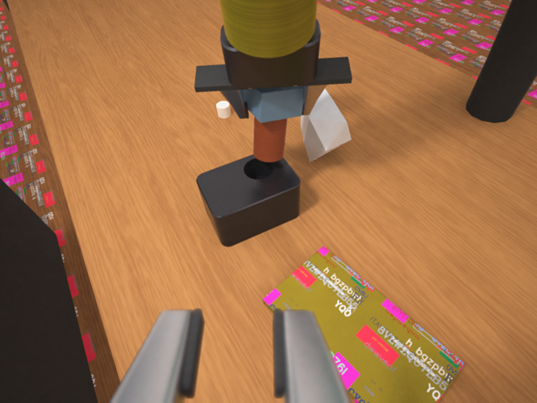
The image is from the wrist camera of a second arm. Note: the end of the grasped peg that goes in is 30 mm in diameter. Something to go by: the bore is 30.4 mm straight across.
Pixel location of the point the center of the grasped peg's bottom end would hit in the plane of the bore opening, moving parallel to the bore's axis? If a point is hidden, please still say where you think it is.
[269, 162]
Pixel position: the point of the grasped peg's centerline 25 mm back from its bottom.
[269, 130]
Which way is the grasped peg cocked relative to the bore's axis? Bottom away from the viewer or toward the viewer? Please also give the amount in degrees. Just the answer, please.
10° toward
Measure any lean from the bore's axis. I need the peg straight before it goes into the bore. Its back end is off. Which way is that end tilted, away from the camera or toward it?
Away from the camera.
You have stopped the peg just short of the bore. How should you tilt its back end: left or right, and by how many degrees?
Left, 7°
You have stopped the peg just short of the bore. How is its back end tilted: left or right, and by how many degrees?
Right, 7°
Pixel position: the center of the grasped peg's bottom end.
[268, 153]
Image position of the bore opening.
[258, 168]
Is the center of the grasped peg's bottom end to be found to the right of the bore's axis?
yes
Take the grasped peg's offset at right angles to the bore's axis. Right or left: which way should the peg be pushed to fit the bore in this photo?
It should be pushed to the left.
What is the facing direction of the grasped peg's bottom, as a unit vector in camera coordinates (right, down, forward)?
[-0.05, 0.76, 0.65]
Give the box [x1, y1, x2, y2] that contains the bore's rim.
[243, 157, 274, 179]
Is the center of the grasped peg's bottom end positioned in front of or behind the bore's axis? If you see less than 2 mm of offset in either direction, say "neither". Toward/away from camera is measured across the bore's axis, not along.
behind
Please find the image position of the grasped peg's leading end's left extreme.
[253, 153]
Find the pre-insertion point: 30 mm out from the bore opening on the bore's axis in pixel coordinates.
[256, 145]
